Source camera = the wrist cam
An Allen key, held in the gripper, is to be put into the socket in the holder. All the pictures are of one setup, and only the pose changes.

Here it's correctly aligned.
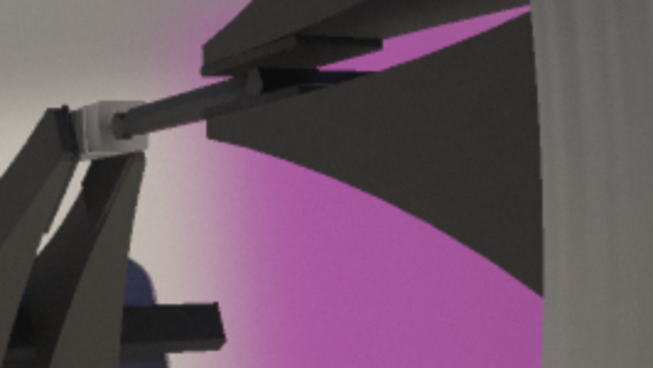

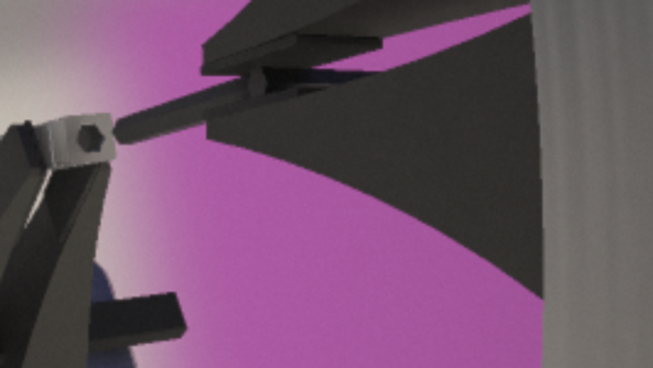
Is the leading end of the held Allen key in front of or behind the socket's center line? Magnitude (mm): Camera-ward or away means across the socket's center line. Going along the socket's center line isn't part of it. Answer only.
behind, 2 mm
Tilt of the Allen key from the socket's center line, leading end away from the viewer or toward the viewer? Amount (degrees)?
away, 1°
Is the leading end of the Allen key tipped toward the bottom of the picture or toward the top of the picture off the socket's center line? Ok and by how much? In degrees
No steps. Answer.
down, 2°
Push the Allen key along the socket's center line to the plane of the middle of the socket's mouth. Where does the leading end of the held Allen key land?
(99, 137)

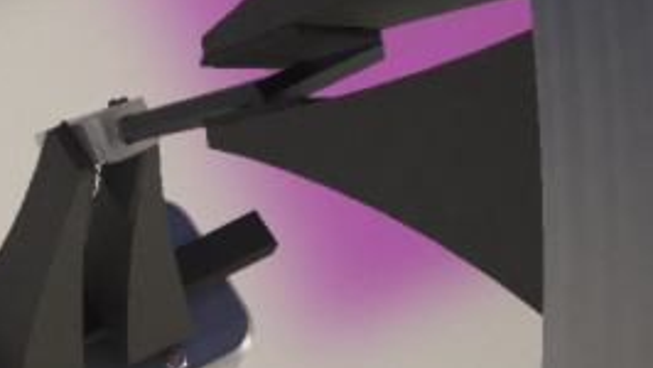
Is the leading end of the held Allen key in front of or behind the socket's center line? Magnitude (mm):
0 mm
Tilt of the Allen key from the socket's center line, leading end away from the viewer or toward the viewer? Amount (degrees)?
0°
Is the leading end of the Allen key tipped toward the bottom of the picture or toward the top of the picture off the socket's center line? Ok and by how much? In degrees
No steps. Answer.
0°
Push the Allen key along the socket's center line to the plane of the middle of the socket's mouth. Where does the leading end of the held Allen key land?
(130, 128)

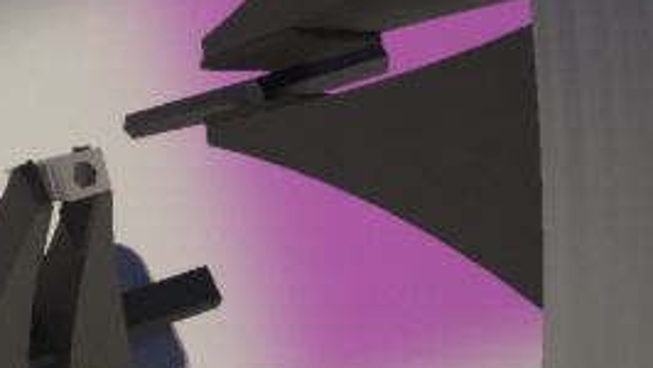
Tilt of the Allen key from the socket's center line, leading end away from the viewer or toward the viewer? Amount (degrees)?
0°
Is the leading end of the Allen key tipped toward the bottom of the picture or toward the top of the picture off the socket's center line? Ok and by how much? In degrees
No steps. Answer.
0°
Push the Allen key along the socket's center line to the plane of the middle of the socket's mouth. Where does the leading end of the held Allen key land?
(82, 138)

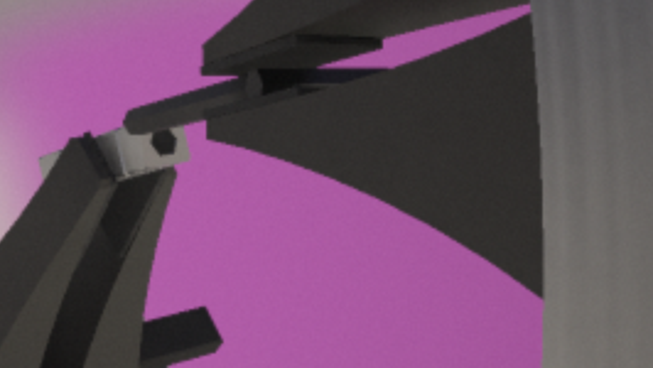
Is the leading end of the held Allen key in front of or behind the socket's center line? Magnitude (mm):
in front, 4 mm
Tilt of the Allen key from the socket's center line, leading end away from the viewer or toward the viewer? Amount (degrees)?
away, 10°
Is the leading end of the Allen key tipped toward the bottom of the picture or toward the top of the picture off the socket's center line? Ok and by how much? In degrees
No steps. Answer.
up, 2°
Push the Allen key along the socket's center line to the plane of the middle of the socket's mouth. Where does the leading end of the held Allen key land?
(133, 123)
